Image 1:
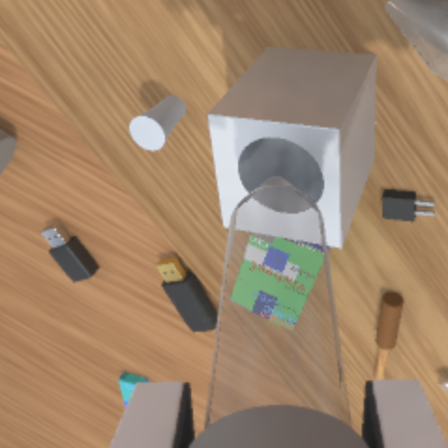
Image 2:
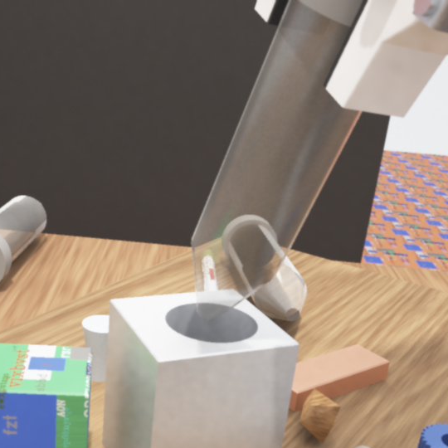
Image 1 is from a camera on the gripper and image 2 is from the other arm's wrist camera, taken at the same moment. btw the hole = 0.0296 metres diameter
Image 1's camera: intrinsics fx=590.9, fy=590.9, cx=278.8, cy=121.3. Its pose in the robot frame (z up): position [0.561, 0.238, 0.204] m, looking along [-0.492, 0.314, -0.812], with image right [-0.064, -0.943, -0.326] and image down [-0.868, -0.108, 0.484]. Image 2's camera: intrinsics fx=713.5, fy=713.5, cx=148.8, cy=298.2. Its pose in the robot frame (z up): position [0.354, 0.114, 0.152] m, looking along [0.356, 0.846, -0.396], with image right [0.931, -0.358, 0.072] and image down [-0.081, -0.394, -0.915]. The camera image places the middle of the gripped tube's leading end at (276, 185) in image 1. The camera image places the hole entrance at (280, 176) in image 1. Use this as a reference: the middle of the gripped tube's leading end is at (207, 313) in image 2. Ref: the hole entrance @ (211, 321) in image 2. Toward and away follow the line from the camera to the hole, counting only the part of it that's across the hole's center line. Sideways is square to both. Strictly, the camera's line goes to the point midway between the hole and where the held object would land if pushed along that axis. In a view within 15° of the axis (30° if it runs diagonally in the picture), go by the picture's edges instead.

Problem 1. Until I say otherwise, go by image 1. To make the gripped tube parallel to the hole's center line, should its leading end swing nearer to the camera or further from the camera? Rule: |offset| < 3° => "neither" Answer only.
nearer

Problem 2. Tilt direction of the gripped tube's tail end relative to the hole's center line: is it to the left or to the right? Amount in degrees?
15° right

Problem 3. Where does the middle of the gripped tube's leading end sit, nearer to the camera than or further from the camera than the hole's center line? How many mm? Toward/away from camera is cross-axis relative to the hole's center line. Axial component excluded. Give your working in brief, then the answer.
Image 1: leading end at (276, 185), hole at (280, 176)
Image 2: leading end at (207, 313), hole at (211, 321)
Let g be the gap along the axis, d the offset away from image 1's camera, and s the offset to the right in image 1
s ≈ 0.4 mm
In image 1 it looks 2.9 mm out along the axis: 0.64 g + 0.76 d = 2.9
In image 2 it looks 2.3 mm out along the axis: 0.91 g - 0.42 s = 2.3
Solving: g = 2.7 mm, d = 1.5 mm
=> 1.5 mm further
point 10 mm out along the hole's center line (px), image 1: (269, 194)
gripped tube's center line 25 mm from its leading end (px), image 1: (276, 229)
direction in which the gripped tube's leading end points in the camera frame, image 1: [-0.01, -0.40, 0.92]
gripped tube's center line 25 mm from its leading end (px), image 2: (235, 252)
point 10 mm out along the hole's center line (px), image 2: (214, 292)
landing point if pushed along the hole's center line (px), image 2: (206, 321)
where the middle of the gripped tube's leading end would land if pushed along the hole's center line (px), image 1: (279, 180)

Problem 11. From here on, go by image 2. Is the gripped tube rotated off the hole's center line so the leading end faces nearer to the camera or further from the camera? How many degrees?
15° further

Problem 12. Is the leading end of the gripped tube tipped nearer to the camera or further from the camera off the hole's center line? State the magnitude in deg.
15° further
